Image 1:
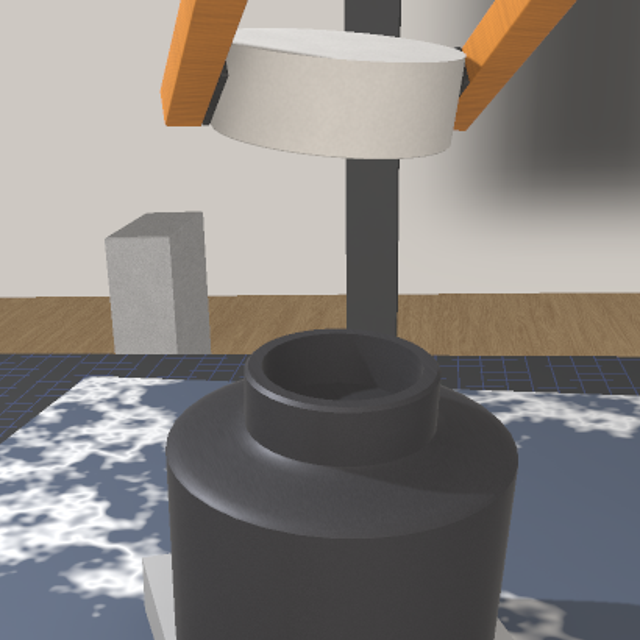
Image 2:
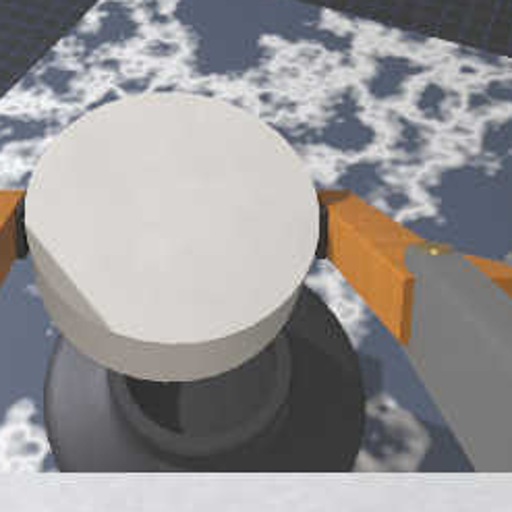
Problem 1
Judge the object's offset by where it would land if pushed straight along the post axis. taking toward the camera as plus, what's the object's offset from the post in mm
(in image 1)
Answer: +1.6 mm
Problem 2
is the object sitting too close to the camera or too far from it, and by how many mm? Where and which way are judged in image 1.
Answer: too close to the camera, 1.6 mm
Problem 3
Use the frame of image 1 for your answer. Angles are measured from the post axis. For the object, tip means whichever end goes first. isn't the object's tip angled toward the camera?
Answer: yes
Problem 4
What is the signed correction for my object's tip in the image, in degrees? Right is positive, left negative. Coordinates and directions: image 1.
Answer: 5.1°
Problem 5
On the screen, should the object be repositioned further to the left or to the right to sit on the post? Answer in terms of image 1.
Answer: It should be repositioned further to the right.
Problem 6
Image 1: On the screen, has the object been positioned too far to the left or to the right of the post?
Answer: It has been positioned too far to the left.
